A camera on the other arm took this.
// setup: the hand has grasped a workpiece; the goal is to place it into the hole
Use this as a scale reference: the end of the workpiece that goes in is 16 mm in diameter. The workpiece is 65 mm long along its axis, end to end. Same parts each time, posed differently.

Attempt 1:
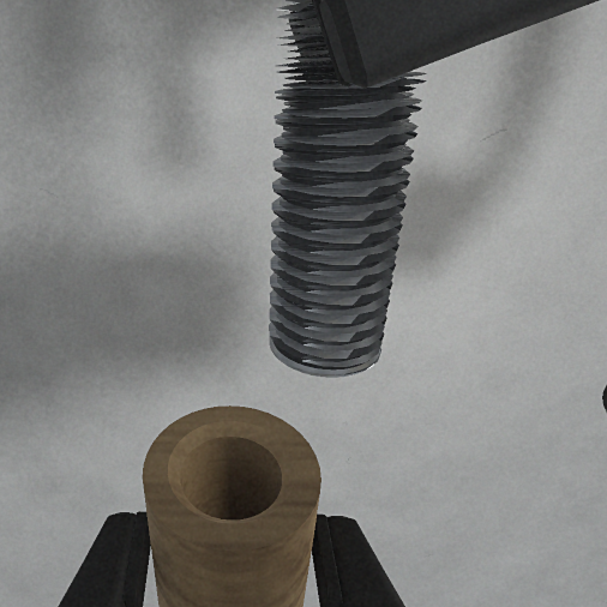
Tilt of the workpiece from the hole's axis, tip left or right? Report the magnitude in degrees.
Right, 1°
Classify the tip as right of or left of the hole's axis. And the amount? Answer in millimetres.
Right, 12.8 mm
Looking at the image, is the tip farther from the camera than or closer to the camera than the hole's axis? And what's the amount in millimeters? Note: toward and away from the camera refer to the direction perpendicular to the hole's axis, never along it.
Farther, 2.4 mm
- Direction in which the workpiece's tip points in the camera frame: [0.04, 0.88, 0.48]

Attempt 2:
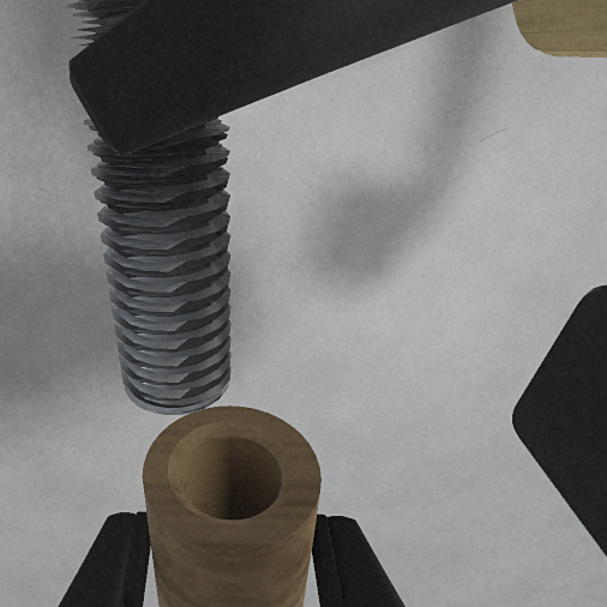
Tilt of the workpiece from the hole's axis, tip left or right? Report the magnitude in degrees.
Right, 1°
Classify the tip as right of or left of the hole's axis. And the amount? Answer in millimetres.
Left, 8.0 mm
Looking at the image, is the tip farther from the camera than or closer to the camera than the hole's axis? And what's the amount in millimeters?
Closer, 0.7 mm
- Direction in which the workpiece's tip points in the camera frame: [0.03, 0.88, 0.48]

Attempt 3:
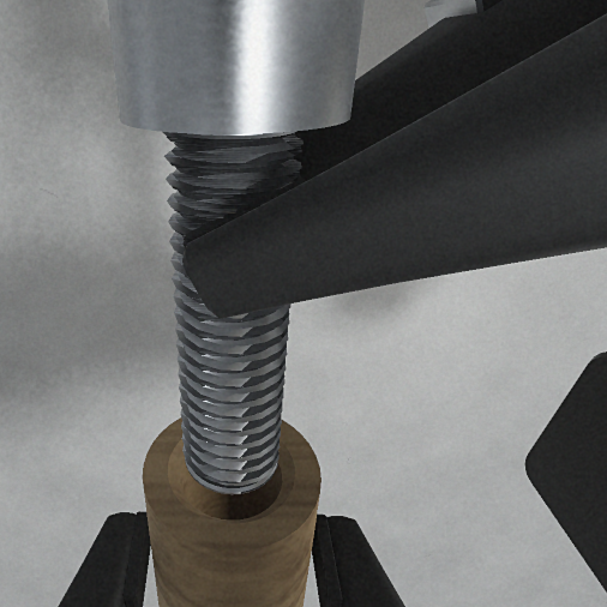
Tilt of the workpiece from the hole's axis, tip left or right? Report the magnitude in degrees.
0°
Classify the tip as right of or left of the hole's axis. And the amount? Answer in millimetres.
0.0 mm
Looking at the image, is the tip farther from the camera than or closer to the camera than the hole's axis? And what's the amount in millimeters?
0.0 mm
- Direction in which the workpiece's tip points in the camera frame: [0.02, 0.88, 0.48]

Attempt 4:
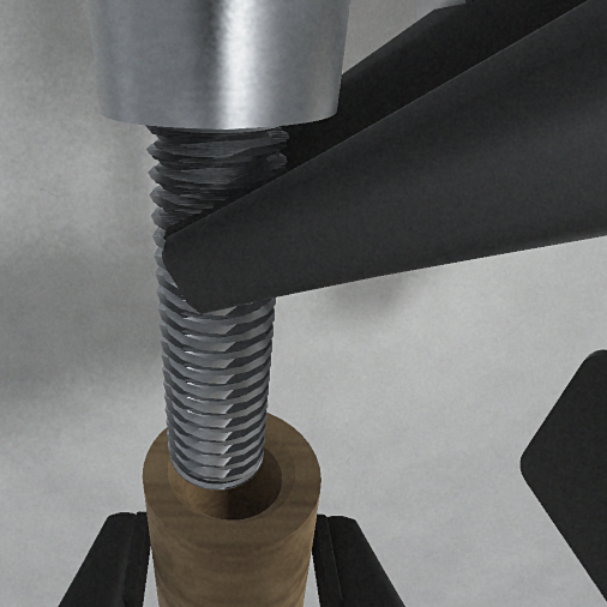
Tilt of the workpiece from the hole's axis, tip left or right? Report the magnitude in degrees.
Left, 1°
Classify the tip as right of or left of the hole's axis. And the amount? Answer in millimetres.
Left, 2.4 mm
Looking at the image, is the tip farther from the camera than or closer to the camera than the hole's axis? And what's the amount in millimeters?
Farther, 0.1 mm
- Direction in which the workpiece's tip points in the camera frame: [0.01, 0.86, 0.50]

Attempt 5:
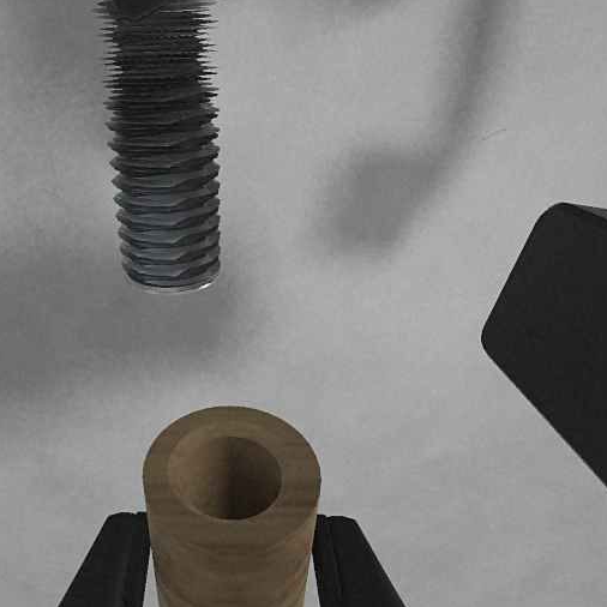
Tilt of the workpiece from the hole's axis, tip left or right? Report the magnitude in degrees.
0°
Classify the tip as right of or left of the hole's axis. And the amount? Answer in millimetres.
Left, 8.7 mm
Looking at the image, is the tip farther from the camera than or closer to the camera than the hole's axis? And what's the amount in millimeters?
Farther, 13.1 mm
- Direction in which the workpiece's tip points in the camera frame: [0.02, 0.88, 0.48]

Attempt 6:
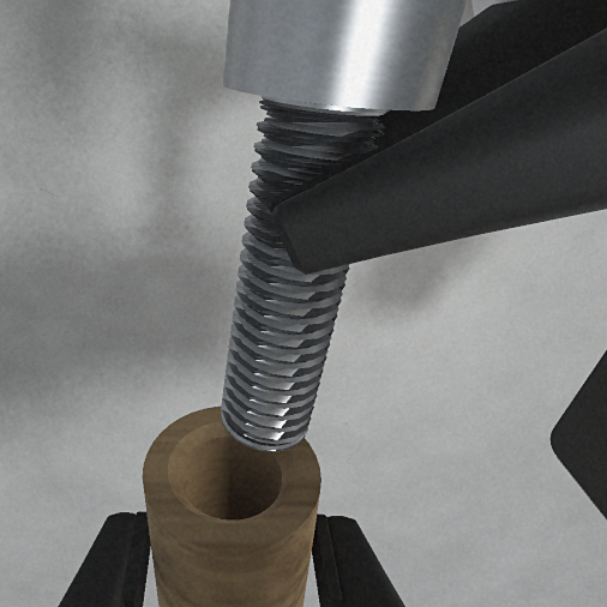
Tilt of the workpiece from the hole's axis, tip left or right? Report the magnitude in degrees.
Left, 6°
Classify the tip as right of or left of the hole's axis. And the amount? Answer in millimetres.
Right, 5.4 mm
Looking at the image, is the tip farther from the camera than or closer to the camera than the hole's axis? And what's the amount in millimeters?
Farther, 7.4 mm
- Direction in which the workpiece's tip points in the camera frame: [-0.08, 0.87, 0.49]
